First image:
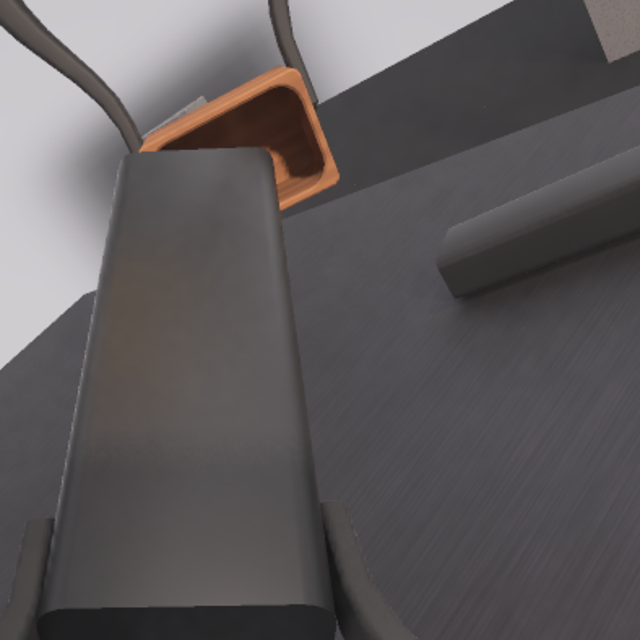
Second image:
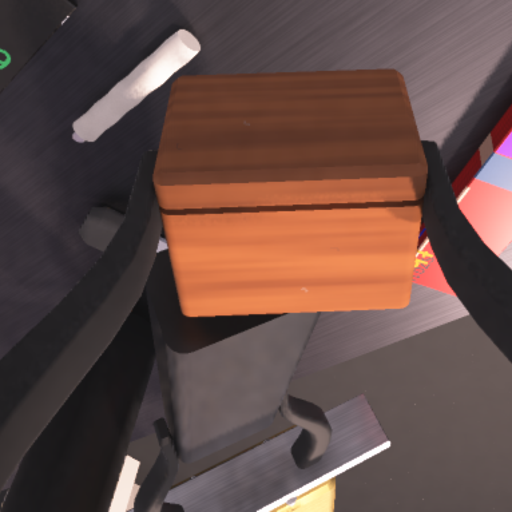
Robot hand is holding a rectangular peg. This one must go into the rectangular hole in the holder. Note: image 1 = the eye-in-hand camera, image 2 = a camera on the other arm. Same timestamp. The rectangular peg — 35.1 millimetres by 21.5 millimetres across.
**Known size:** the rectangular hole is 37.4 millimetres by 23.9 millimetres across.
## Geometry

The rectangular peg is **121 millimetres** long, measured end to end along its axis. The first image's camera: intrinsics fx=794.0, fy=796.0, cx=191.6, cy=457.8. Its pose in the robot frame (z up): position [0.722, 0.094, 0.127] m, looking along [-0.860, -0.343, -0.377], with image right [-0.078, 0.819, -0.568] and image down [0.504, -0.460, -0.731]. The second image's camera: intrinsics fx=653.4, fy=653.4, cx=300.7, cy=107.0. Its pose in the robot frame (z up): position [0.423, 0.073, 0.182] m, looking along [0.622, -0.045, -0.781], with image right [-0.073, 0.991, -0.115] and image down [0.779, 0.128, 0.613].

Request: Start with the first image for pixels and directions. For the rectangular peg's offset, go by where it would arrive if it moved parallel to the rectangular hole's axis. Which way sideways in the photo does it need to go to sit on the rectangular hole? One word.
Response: right

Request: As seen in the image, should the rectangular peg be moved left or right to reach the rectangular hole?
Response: Right

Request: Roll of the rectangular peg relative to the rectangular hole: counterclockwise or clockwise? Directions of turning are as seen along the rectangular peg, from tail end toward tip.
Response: Clockwise

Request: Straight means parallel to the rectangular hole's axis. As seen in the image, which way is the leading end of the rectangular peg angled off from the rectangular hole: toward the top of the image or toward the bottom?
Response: top

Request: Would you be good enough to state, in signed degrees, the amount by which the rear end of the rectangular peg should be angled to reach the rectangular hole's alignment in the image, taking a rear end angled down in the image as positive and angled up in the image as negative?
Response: -17°

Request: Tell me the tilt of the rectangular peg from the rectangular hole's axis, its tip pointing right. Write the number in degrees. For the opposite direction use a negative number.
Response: 0

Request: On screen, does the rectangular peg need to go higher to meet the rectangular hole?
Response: Yes

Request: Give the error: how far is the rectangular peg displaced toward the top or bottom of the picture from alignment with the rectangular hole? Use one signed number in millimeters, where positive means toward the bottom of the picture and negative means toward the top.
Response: +5.4 mm

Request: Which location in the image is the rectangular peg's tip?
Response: (197, 195)

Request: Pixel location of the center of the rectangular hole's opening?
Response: (239, 166)

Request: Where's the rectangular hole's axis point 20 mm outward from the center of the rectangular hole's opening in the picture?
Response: (243, 179)

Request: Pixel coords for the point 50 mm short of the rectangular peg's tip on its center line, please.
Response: (194, 320)

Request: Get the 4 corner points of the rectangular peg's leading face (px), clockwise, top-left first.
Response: (116, 152), (274, 146), (272, 234), (126, 240)

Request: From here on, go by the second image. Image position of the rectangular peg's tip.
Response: (239, 275)

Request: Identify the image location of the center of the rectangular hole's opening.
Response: (294, 252)

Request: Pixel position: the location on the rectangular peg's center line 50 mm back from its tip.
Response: (228, 351)

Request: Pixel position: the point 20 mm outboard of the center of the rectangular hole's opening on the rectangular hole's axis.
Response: (296, 314)

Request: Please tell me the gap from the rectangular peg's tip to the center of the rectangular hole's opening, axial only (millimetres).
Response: 7.0 mm

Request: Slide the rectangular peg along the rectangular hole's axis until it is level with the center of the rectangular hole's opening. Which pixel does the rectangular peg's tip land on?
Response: (236, 253)

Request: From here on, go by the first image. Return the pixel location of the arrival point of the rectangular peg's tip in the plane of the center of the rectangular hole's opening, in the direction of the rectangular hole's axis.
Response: (197, 190)
